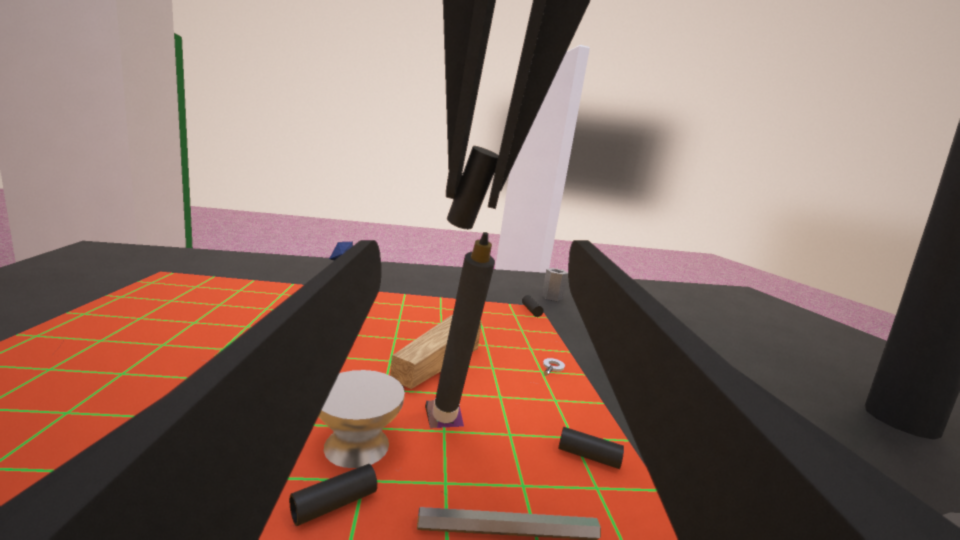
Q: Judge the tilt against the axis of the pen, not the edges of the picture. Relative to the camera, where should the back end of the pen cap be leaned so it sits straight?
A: Toward the camera
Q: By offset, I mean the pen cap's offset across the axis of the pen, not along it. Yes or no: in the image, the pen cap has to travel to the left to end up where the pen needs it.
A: No
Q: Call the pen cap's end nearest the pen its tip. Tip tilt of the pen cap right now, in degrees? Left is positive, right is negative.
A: +9°
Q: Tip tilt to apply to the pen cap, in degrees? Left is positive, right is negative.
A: -9°
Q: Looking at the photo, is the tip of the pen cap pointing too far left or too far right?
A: It's pointing too far left.
